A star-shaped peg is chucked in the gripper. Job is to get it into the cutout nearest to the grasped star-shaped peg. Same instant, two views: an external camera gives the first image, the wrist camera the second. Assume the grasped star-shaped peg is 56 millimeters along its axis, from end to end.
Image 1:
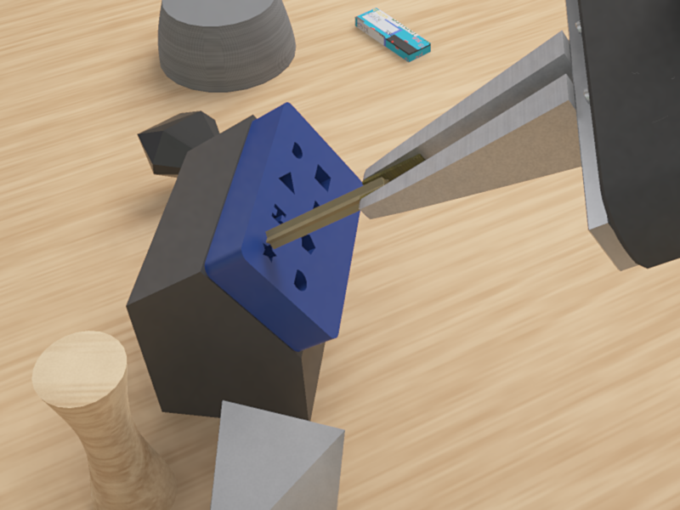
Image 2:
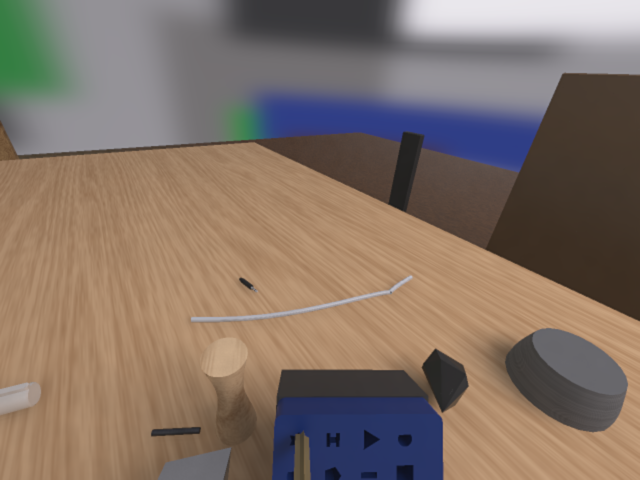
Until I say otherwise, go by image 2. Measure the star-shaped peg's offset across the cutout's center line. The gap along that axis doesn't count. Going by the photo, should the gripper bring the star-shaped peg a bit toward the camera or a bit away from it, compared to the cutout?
A bit away from the camera, 3 mm.
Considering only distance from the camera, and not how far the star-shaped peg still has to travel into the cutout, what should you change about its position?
Move it farther from the camera
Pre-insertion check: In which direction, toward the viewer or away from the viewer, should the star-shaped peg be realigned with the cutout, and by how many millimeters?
Away from the viewer, 3 mm
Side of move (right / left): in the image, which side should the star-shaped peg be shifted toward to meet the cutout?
Left
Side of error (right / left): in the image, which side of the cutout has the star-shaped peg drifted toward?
Right
